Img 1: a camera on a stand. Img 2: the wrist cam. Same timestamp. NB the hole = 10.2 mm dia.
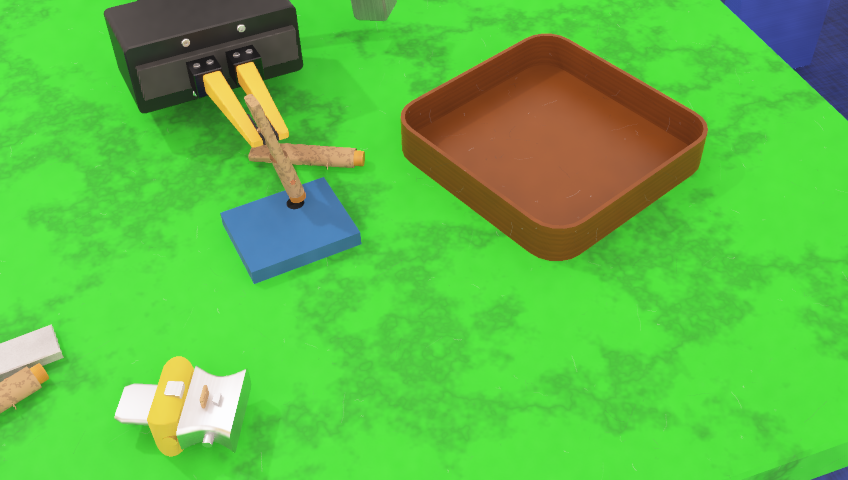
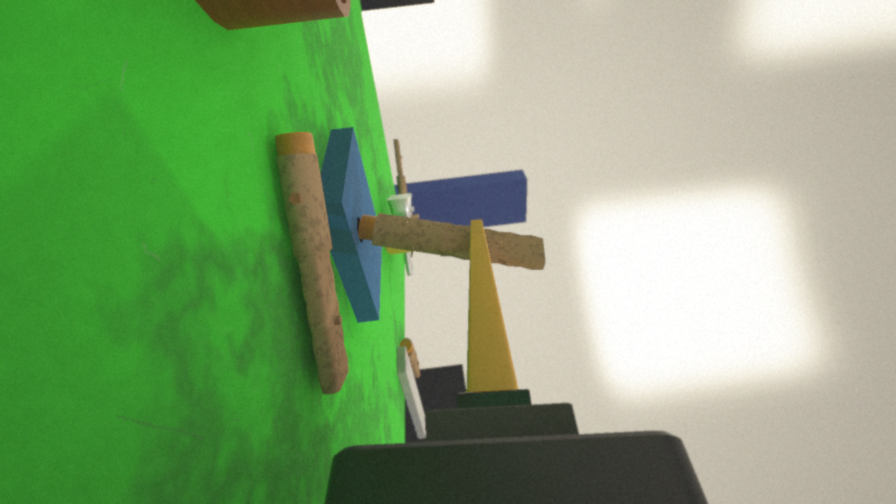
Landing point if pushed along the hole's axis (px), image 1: (298, 199)
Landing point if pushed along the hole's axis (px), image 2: (357, 227)
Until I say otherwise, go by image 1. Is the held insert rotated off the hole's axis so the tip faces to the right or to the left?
Right
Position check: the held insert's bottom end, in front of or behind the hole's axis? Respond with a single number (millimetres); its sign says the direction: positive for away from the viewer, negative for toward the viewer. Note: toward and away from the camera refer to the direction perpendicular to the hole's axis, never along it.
2.4
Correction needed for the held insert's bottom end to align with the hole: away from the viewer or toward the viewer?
Toward
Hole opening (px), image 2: (359, 229)
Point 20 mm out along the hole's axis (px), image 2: (412, 223)
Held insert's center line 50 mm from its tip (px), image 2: (493, 246)
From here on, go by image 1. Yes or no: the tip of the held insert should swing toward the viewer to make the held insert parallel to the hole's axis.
No
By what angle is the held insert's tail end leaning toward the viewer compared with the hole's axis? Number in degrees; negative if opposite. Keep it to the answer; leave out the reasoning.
-7
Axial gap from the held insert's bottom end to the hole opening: 1.3 mm
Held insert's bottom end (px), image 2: (361, 226)
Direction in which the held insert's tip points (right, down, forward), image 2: [-0.99, -0.15, -0.02]
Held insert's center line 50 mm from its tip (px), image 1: (265, 128)
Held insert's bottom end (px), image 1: (298, 197)
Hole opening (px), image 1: (295, 203)
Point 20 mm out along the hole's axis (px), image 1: (291, 176)
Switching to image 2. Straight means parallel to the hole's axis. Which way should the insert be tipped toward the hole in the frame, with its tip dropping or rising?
dropping
